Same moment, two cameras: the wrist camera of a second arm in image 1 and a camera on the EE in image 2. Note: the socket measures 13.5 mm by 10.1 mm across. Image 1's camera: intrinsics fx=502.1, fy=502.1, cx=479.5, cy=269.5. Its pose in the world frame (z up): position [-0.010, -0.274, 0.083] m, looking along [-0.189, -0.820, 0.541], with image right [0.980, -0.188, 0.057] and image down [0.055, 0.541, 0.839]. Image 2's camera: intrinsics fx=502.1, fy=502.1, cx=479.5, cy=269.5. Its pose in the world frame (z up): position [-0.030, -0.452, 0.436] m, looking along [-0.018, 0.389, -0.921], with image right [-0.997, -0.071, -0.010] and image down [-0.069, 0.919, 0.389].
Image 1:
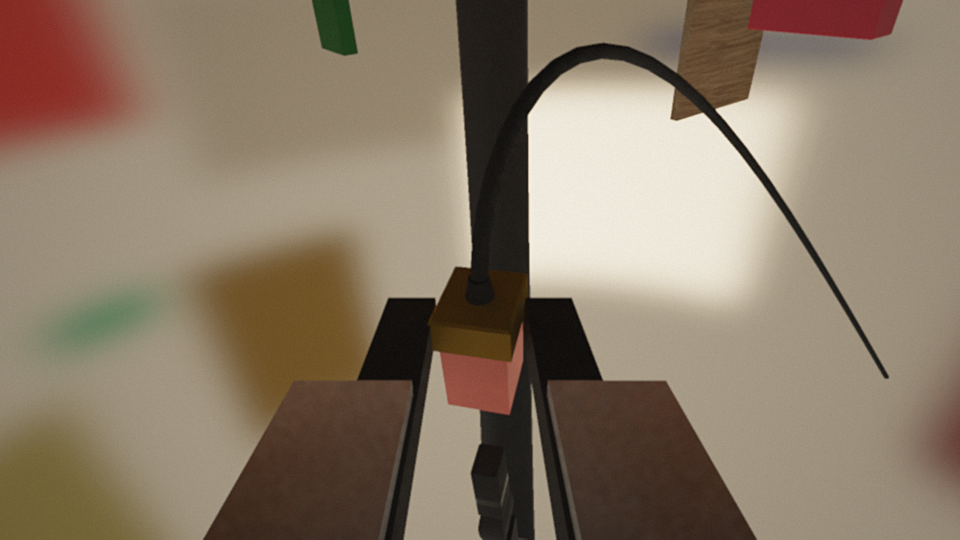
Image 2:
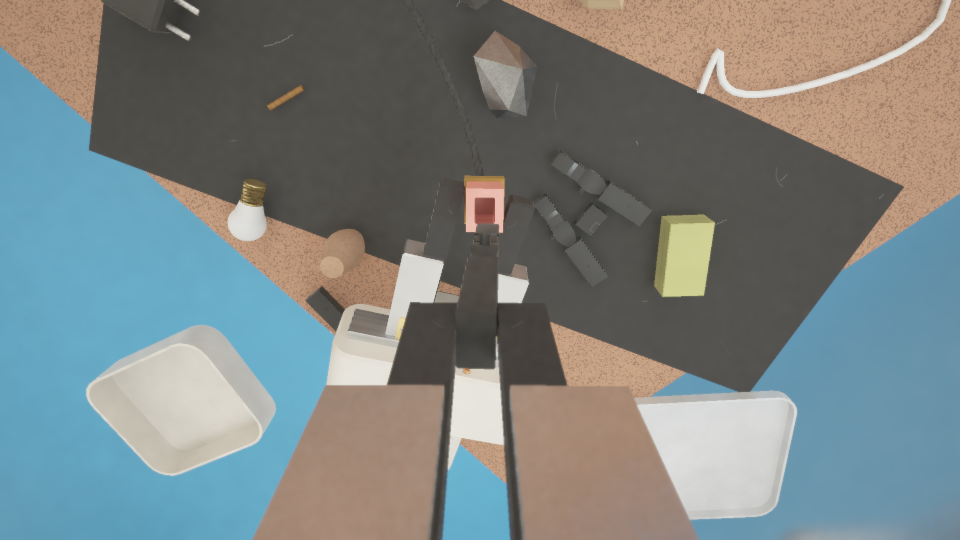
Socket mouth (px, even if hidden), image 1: (487, 380)
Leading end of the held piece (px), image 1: (487, 459)
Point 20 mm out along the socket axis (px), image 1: (490, 420)
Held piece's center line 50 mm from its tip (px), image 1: (499, 536)
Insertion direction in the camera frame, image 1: [-0.06, -0.80, -0.60]
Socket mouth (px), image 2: (484, 210)
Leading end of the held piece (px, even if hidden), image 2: (487, 237)
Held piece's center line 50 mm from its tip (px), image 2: (482, 282)
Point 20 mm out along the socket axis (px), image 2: (485, 219)
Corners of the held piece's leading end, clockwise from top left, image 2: (477, 223), (498, 224), (498, 251), (477, 251)
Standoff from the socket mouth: 3.7 cm
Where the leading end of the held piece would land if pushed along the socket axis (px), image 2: (486, 218)
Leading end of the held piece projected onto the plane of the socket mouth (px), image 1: (481, 390)
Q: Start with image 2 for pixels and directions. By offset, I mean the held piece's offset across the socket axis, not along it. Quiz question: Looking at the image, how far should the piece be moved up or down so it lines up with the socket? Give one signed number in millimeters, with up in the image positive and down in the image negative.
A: +4 mm
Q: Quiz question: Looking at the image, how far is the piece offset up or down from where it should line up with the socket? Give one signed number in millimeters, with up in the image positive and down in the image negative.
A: -4 mm
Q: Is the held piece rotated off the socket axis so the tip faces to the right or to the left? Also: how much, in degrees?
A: Right, 3.0°
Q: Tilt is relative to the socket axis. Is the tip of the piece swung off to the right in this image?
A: Yes.
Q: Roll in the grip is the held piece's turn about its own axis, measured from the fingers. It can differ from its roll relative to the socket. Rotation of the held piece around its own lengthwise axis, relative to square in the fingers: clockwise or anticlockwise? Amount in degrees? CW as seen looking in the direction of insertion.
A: Anticlockwise, 0.1°
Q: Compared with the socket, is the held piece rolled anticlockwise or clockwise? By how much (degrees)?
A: 0.0°
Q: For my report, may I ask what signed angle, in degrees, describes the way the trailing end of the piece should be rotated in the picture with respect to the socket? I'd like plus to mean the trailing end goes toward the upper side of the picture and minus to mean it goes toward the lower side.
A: +2.3°
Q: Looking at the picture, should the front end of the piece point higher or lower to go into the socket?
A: lower
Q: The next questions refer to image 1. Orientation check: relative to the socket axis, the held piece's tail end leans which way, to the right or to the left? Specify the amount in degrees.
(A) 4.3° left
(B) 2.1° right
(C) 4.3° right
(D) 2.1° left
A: B
